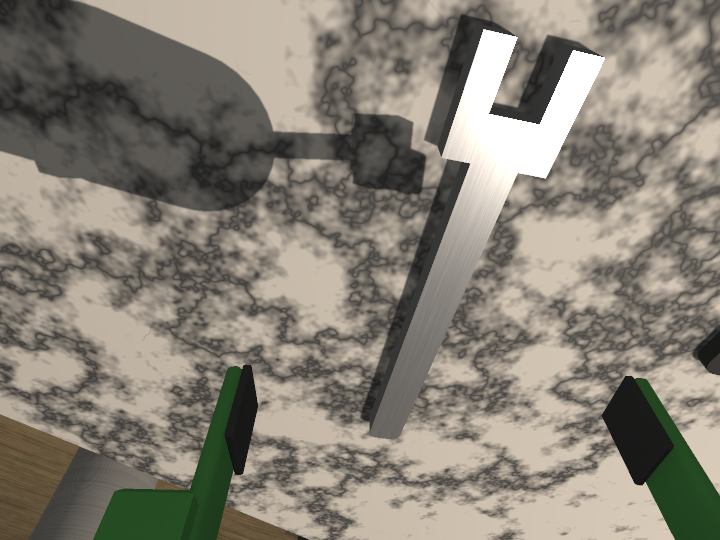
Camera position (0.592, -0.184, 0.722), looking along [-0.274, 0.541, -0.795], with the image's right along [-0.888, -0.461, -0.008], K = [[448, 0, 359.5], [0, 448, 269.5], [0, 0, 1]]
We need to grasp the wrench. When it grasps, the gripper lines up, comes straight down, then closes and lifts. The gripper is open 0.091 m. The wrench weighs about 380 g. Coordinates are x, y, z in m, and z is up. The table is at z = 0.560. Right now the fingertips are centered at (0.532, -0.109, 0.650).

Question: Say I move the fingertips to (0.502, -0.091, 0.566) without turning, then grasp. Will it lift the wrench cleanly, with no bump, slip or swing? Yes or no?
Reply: Yes

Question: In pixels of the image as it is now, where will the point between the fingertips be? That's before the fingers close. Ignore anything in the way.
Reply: (445, 279)
